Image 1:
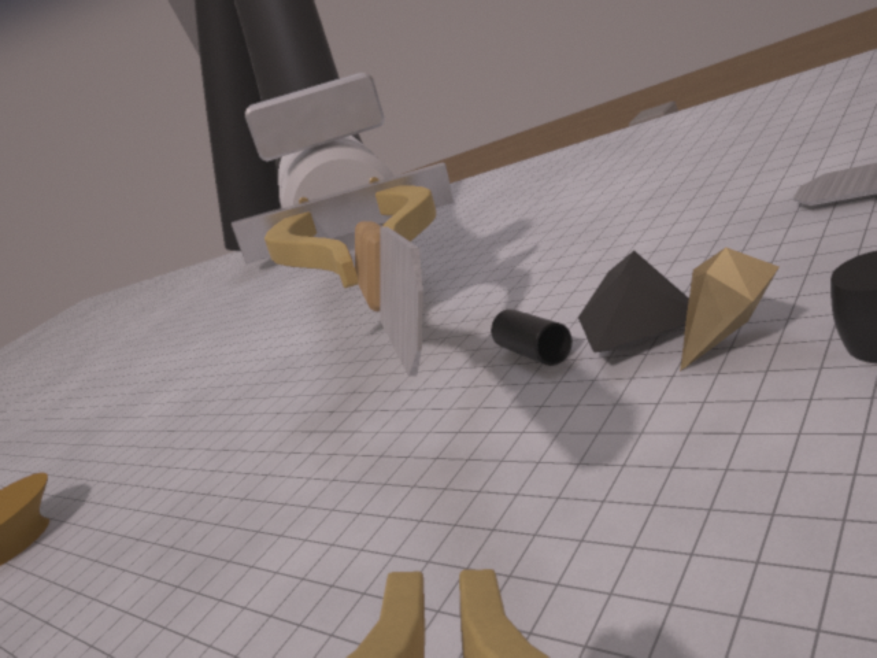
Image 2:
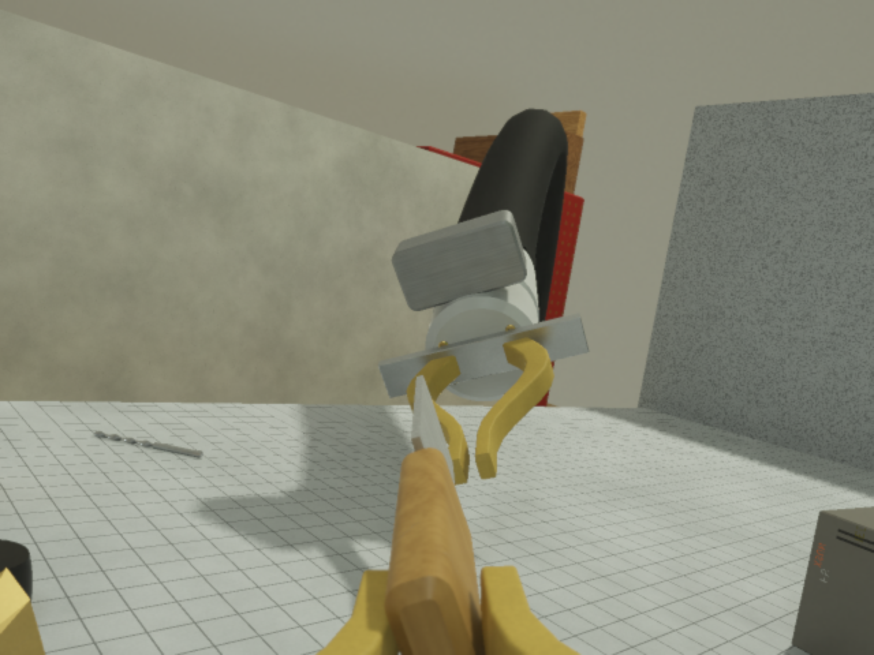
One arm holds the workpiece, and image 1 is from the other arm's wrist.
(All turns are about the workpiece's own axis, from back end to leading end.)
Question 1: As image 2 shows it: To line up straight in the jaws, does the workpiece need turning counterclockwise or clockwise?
clockwise
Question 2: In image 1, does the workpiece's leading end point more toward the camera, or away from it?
toward
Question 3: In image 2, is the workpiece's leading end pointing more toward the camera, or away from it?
away
